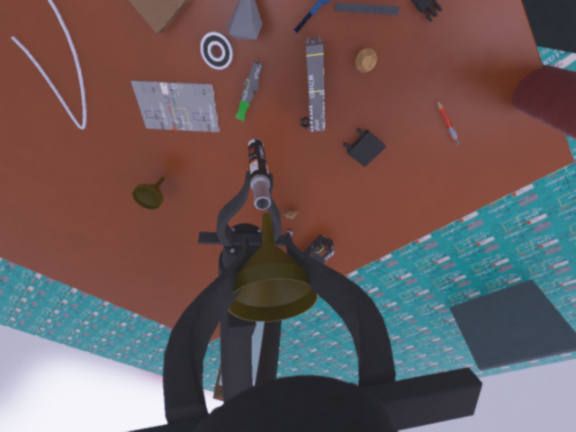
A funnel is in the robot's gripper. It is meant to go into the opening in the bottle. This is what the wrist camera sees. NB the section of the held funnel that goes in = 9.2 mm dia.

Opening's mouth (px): (262, 203)
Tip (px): (266, 215)
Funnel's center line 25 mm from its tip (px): (268, 240)
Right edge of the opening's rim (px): (269, 202)
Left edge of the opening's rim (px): (256, 204)
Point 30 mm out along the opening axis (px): (265, 230)
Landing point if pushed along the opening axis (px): (265, 210)
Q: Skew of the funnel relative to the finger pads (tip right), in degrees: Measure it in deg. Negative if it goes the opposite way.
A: +2
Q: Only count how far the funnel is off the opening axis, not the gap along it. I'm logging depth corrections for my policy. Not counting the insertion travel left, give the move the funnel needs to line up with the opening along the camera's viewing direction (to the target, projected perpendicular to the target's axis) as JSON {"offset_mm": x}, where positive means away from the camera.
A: {"offset_mm": -7.7}
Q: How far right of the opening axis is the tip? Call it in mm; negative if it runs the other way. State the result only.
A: +1.7
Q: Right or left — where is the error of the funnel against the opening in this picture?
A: Right
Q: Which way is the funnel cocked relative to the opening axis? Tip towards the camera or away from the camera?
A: Towards
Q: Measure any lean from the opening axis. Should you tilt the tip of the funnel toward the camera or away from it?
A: away
